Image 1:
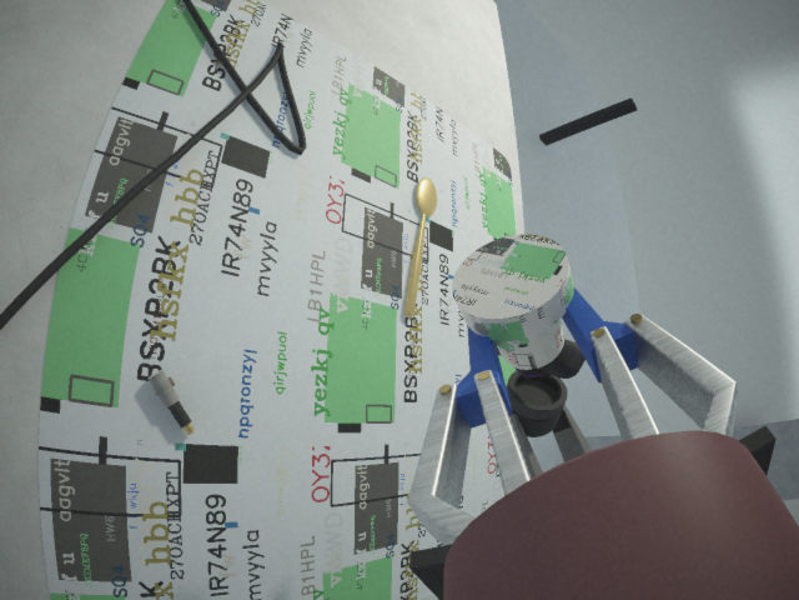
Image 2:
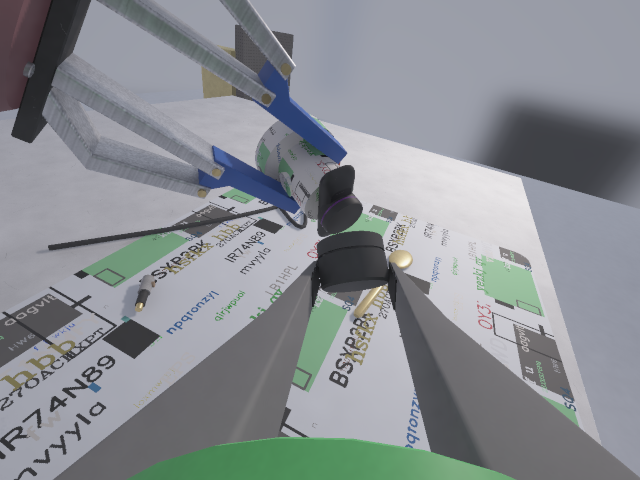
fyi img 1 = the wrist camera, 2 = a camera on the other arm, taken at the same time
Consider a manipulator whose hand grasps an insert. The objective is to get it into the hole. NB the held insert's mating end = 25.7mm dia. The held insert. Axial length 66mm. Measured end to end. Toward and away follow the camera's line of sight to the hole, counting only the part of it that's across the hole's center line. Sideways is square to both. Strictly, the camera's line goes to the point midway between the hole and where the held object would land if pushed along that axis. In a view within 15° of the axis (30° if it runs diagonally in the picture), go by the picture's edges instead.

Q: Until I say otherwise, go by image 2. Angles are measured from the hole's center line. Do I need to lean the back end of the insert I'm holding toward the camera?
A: Yes.

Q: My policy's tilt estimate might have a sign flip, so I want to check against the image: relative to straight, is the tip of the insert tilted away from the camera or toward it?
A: The tip is tilted toward the camera.

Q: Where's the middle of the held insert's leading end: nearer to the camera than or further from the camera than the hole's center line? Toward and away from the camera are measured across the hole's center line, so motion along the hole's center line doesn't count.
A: Further

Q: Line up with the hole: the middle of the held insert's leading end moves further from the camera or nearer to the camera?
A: Nearer

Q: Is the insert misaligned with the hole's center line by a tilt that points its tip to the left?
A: No

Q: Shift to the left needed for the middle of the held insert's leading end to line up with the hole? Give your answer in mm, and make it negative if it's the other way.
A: -0.5

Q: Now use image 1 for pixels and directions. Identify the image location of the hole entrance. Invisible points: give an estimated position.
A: (538, 387)

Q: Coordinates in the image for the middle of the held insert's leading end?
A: (537, 361)

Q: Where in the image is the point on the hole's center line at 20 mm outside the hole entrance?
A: (547, 360)

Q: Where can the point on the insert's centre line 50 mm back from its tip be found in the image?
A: (517, 297)

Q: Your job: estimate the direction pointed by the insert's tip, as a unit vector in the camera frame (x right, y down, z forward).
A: [0.42, 0.69, 0.59]

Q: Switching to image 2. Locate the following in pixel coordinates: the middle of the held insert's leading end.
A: (345, 219)

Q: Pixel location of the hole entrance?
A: (349, 242)

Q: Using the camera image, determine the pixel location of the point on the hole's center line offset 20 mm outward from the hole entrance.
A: (344, 208)

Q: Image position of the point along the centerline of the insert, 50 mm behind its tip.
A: (303, 165)

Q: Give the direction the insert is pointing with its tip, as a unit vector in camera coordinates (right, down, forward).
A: [0.51, 0.74, -0.45]

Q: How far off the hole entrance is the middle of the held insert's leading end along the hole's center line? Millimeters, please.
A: 15.7 mm

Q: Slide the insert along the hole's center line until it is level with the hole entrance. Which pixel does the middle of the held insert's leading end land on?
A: (348, 245)

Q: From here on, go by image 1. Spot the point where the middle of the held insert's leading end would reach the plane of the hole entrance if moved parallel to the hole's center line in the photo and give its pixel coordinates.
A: (531, 382)

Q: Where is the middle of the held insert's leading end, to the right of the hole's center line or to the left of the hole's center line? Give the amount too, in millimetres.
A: Left, 4.9 mm

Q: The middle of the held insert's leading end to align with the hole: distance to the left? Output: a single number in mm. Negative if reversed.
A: -4.9
